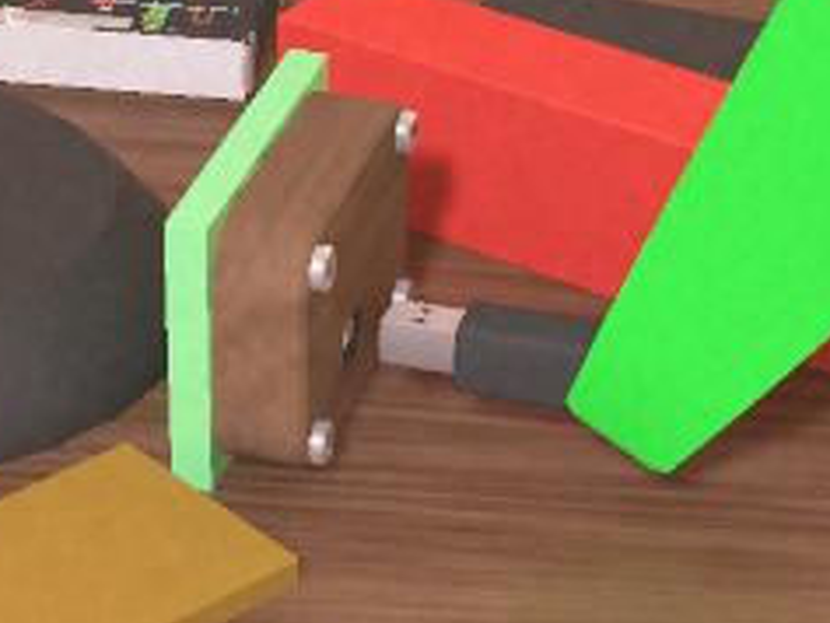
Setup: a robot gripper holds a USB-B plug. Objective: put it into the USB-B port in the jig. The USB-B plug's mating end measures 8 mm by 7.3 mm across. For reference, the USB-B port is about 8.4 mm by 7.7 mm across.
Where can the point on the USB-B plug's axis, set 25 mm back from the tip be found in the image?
(546, 359)

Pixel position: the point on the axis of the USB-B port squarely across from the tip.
(386, 344)

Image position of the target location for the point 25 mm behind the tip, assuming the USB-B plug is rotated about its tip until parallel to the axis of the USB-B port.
(546, 359)

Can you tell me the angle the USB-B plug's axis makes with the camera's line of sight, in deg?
77 deg

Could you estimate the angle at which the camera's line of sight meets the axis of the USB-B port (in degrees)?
76 deg

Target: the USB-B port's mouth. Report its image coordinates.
(351, 338)

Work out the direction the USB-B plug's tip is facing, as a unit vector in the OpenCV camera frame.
[-0.97, -0.19, 0.18]

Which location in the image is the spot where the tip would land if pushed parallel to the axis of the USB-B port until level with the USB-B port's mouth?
(351, 325)

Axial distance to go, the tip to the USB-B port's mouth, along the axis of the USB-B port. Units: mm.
5.5 mm

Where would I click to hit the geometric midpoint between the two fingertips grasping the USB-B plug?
(627, 409)

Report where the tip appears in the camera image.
(386, 331)

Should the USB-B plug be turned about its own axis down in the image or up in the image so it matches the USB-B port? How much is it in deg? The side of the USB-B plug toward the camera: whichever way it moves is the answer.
Can't tell exactly from this view: probably between 2 deg up and 30 deg down. I'd look again from closer, or from another side.

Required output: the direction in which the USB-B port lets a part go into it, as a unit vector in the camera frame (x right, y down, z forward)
[-0.97, -0.19, 0.18]

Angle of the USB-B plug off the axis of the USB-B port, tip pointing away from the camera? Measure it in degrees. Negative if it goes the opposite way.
0

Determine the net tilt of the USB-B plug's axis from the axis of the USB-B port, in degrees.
0 deg
